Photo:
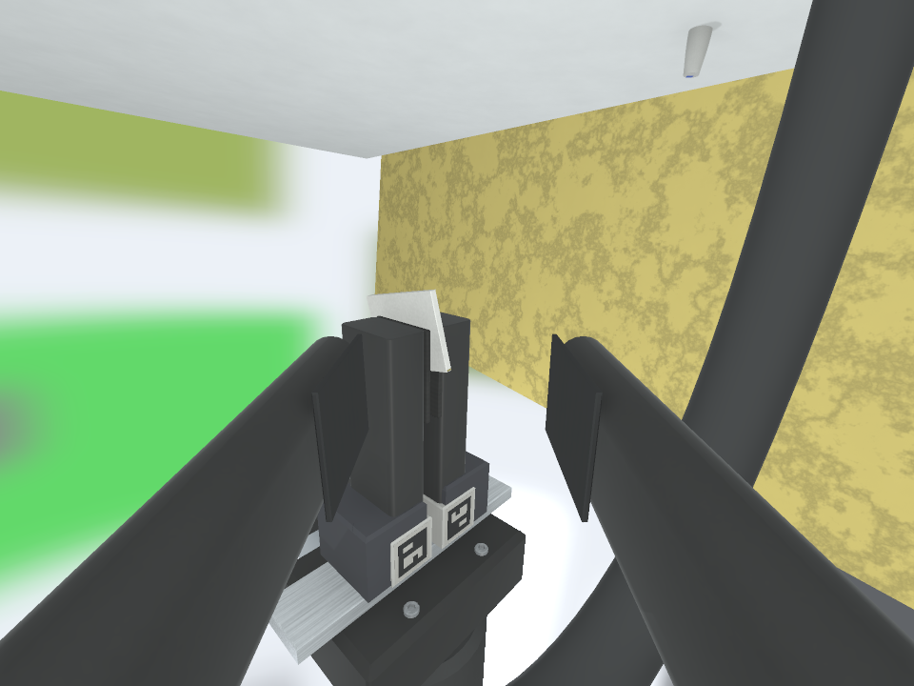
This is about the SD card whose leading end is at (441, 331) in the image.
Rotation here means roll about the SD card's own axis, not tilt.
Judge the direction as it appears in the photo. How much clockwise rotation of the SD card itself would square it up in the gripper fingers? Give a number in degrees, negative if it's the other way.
5.6
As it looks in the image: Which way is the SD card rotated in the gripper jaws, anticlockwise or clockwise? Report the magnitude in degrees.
Anticlockwise, 5.6°
